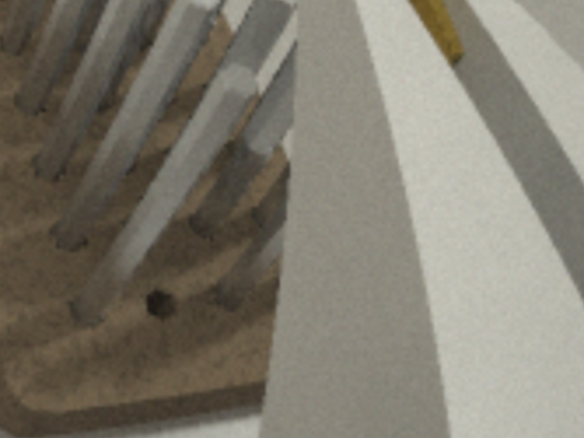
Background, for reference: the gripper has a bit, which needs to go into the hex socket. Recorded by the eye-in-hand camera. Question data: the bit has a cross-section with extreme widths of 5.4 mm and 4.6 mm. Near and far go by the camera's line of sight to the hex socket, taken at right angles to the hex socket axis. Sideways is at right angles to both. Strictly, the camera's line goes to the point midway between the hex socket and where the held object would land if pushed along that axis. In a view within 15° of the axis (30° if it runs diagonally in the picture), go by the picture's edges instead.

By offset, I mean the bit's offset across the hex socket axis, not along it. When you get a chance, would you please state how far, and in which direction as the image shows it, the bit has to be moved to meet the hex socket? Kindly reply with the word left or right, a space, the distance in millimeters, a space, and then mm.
right 2.3 mm
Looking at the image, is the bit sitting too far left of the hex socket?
Yes
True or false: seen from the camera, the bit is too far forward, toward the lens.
False
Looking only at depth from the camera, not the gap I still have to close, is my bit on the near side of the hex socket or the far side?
It's on the far side.
